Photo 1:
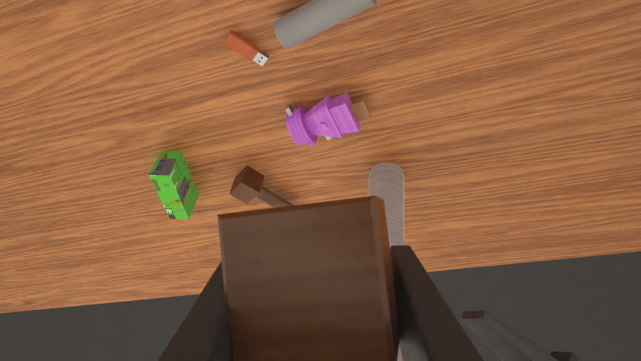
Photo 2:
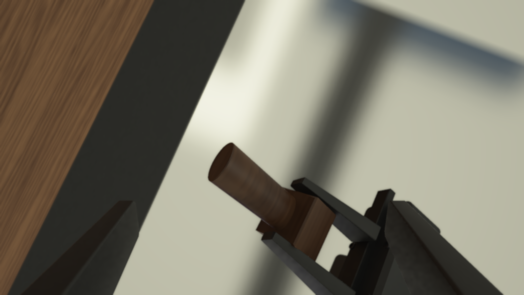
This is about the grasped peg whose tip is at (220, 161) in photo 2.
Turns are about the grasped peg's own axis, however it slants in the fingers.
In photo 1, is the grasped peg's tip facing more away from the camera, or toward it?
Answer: Away

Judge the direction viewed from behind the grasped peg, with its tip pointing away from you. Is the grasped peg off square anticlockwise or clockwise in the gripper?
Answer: Anticlockwise

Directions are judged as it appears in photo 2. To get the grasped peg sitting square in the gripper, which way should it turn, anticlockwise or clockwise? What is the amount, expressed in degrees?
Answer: 6° anticlockwise
